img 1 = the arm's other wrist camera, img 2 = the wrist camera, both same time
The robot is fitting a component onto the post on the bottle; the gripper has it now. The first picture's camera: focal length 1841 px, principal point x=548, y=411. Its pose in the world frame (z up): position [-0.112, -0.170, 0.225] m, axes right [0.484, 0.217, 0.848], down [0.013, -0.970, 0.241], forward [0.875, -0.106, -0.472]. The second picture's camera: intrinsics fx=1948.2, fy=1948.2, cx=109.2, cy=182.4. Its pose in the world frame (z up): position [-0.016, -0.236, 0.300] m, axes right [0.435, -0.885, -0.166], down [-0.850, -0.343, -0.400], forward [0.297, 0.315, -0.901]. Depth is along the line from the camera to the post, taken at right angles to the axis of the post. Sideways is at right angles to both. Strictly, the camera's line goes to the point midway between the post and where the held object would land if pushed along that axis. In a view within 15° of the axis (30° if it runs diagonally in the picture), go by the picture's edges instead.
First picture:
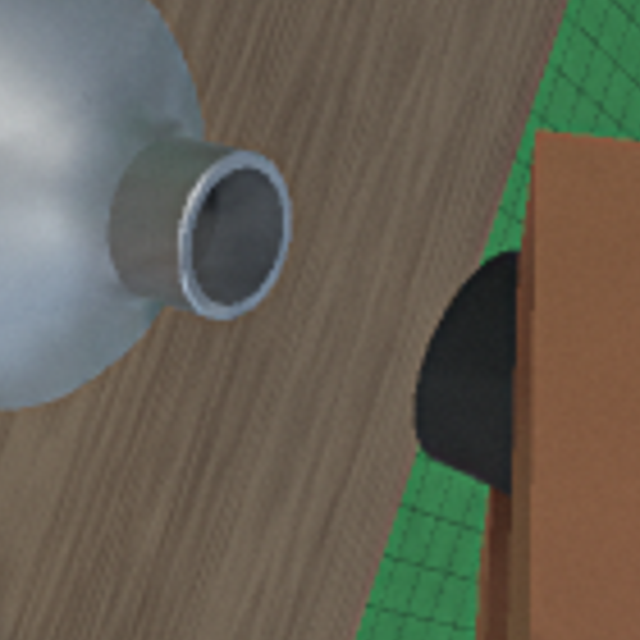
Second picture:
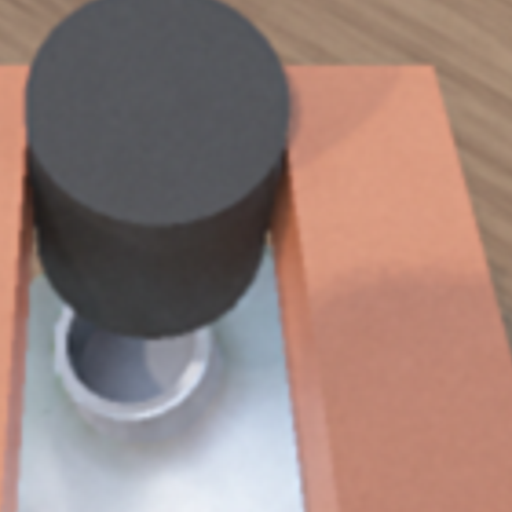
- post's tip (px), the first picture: x=238, y=237
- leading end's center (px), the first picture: x=477, y=354
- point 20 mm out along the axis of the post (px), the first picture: x=403, y=279
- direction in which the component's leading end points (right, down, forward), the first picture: [-0.84, -0.38, 0.38]
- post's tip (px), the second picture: x=130, y=340
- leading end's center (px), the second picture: x=150, y=231
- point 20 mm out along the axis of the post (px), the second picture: x=97, y=271
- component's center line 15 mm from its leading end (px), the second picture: x=153, y=162
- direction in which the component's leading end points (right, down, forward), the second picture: [0.00, 0.41, 0.91]
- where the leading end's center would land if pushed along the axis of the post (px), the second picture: x=189, y=331
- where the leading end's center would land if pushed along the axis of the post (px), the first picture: x=248, y=292
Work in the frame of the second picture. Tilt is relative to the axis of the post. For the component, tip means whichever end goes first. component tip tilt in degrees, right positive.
-9
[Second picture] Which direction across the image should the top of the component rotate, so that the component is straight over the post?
Left
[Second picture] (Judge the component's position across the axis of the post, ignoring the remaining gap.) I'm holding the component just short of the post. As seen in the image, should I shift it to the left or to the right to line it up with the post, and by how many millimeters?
To the left, 6.0 mm
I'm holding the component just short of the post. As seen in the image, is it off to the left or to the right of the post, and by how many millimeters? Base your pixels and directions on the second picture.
To the right, 6.0 mm
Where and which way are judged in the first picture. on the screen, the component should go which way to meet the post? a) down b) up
b
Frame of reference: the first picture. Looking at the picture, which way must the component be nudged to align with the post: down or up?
Up
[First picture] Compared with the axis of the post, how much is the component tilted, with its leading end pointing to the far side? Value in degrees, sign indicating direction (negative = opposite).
-5
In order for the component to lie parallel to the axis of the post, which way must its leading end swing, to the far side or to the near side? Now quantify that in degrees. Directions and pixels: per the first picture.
5 degrees to the far side
